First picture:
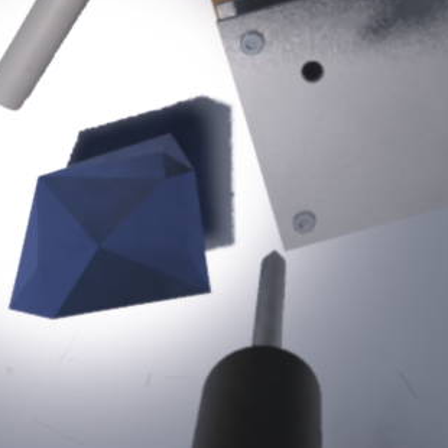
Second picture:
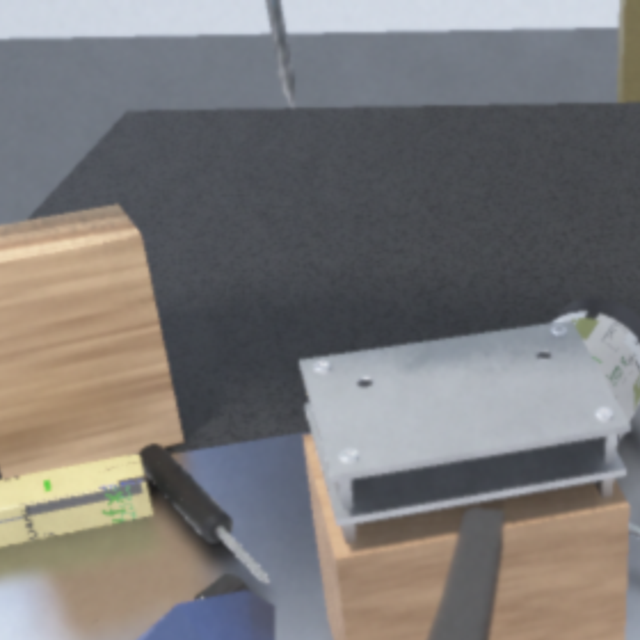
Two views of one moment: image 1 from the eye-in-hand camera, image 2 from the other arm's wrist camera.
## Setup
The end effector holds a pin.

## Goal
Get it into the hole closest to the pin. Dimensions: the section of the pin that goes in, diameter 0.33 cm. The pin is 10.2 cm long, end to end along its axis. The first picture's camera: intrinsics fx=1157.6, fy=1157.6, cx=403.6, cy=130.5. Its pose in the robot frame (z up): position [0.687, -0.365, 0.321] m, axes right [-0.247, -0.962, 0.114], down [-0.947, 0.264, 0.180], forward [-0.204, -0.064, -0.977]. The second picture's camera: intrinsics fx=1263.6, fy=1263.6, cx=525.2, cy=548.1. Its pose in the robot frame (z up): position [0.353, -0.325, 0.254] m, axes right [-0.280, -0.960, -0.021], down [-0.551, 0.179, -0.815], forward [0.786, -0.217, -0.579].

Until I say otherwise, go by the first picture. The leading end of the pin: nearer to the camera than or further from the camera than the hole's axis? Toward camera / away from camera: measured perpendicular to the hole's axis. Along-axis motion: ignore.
further
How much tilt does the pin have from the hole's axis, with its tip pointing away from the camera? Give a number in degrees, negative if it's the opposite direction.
4
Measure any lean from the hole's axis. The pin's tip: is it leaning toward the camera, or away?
away
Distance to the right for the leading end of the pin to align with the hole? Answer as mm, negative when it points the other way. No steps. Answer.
11
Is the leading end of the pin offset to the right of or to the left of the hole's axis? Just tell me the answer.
left
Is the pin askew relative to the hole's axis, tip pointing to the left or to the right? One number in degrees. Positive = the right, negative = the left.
4
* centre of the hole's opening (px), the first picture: [312, 71]
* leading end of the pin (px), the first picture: [274, 251]
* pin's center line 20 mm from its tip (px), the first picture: [269, 313]
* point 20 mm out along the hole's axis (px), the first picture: [321, 102]
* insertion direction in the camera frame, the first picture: [-0.15, -0.32, 0.93]
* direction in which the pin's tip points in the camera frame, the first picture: [-0.08, -0.26, 0.96]
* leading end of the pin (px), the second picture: [292, 108]
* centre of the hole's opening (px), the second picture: [364, 382]
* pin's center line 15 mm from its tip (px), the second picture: [280, 39]
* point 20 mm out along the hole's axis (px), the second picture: [359, 319]
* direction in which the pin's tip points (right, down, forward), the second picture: [0.06, 0.76, 0.65]
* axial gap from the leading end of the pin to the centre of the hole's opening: 77 mm
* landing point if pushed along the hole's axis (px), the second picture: [323, 388]
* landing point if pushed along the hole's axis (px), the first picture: [256, 85]
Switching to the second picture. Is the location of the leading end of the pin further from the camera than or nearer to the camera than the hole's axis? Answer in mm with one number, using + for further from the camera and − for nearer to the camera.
-1
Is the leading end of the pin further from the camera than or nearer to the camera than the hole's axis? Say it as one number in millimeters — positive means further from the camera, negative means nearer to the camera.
-1
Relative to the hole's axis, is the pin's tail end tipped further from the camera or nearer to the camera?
further
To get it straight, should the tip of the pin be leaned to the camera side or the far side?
Lean it 4° to the far side.
